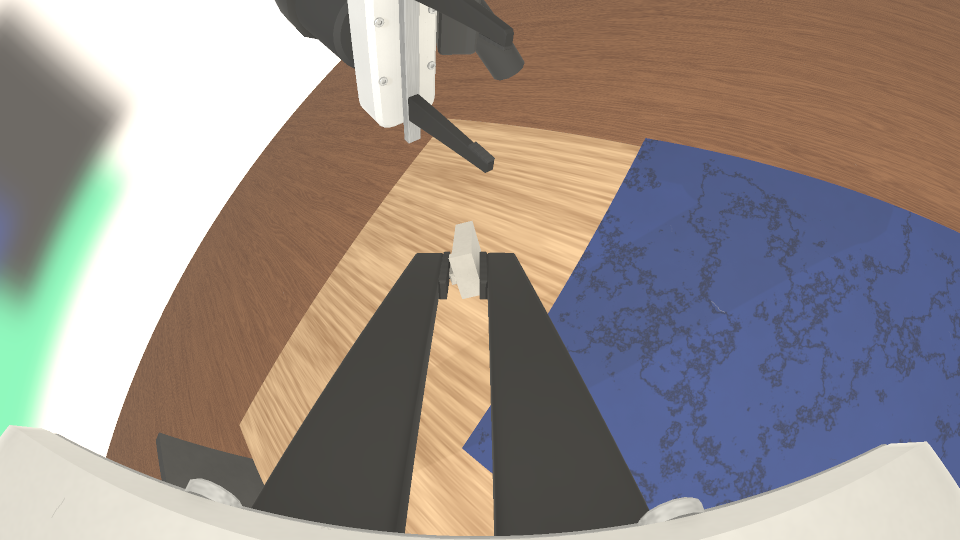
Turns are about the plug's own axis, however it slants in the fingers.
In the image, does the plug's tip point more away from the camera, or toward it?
away

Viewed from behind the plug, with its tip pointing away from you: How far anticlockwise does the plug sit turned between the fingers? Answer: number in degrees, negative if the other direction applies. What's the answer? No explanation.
15
